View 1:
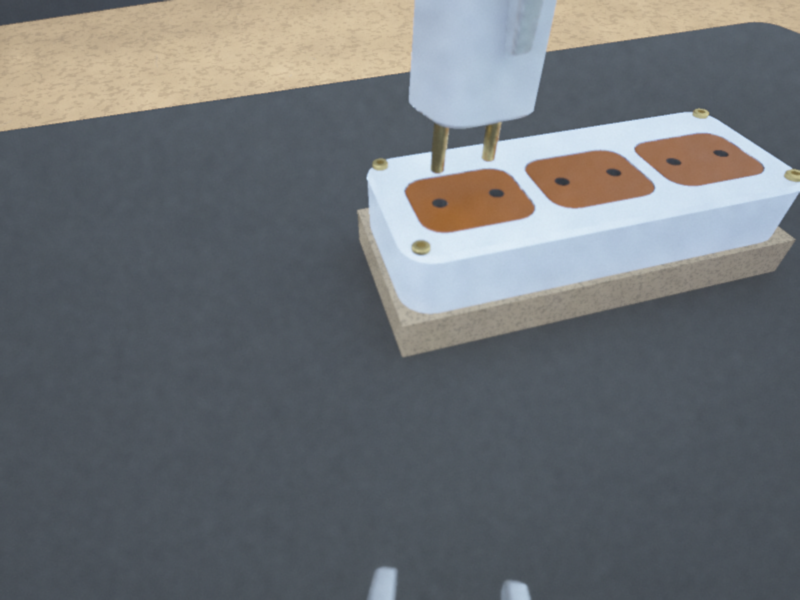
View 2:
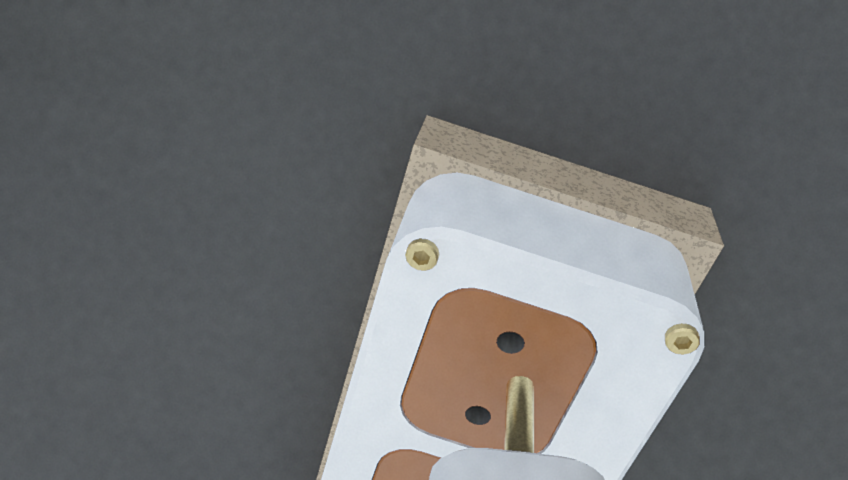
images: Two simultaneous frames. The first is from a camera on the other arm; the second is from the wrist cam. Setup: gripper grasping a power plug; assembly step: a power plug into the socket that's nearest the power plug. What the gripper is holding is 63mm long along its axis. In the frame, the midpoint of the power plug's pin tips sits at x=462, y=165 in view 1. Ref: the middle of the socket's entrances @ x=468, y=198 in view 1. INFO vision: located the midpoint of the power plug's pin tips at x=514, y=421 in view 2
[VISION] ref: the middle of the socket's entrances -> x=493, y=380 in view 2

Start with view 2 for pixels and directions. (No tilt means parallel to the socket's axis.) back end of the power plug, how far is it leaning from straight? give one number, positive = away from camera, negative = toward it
+5.2°
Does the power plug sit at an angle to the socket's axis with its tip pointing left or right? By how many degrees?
Left, 2.9°
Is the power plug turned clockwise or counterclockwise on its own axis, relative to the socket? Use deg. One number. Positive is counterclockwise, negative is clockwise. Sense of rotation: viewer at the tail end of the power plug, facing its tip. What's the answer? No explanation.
13.4
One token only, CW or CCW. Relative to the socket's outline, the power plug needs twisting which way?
CW
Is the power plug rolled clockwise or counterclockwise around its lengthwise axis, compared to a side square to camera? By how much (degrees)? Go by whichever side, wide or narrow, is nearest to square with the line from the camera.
Clockwise, 4.5°
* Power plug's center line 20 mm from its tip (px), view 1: x=471, y=99
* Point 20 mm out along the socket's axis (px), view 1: x=474, y=139
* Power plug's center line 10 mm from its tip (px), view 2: x=513, y=471
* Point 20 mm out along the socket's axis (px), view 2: x=482, y=466
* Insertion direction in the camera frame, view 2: [0.15, -0.51, 0.85]
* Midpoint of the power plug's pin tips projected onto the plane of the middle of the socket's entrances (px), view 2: x=517, y=383
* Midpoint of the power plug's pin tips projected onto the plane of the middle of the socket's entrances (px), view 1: x=460, y=191
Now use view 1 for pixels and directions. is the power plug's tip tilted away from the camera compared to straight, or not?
no
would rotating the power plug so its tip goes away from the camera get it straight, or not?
yes
